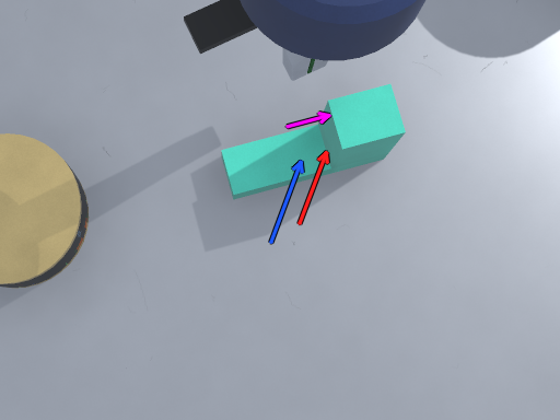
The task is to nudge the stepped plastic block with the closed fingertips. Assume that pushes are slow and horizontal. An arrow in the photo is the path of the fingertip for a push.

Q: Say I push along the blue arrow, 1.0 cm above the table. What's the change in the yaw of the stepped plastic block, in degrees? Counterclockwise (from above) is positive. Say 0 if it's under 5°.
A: -24
